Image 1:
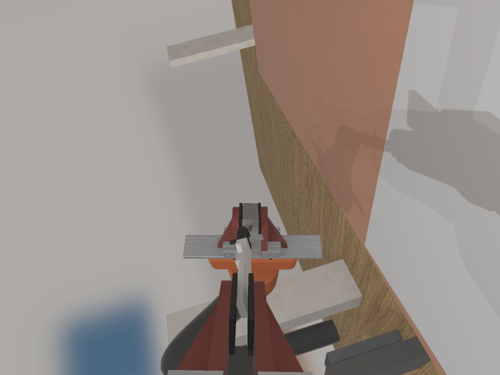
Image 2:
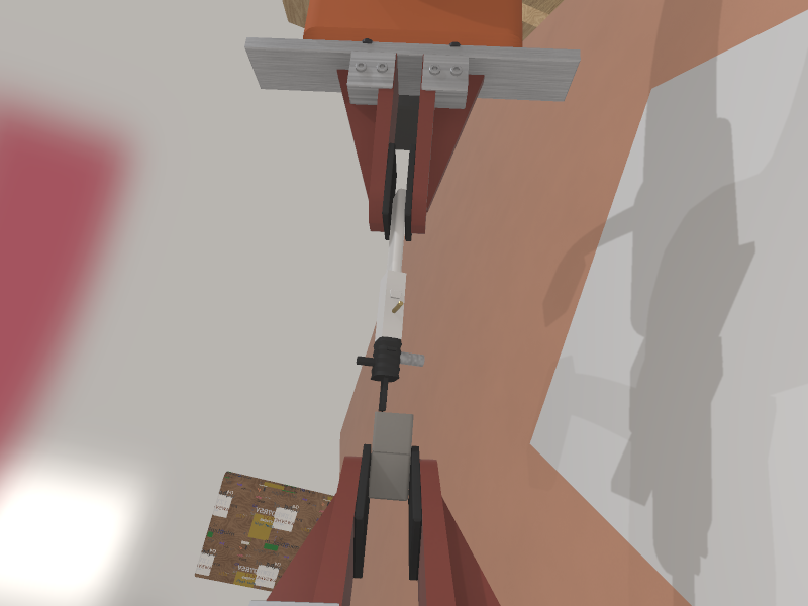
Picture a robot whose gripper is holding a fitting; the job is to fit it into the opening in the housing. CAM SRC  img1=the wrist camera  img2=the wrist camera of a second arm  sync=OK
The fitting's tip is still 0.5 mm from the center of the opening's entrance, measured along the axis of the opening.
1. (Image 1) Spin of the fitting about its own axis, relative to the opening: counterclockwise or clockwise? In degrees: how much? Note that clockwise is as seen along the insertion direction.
Unclear from this view: probably between 7° counterclockwise and 51° counterclockwise. I'd look again from closer, or from another side.
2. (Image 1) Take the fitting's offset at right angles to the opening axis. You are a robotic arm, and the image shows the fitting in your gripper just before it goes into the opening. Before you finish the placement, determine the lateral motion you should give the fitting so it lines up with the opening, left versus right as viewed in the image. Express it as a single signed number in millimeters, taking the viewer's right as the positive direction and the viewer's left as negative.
+4.2 mm
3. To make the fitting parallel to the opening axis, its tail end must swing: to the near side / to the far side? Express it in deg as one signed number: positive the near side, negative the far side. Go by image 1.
-5
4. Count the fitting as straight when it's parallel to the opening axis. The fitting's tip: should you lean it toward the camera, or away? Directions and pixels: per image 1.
toward
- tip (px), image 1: [244, 228]
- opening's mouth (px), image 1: [250, 228]
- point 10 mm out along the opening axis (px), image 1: [250, 236]
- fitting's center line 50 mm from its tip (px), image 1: [243, 272]
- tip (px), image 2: [381, 411]
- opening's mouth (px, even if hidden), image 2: [395, 413]
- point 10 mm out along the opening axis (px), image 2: [397, 381]
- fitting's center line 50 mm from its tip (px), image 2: [394, 264]
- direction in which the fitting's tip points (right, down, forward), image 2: [-0.07, 0.94, -0.34]
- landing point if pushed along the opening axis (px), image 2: [381, 412]
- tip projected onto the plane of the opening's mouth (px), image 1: [244, 227]
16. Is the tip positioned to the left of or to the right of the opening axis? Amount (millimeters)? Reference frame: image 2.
left, 4.1 mm
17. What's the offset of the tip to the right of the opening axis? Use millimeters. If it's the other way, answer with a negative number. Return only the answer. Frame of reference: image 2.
-4.1
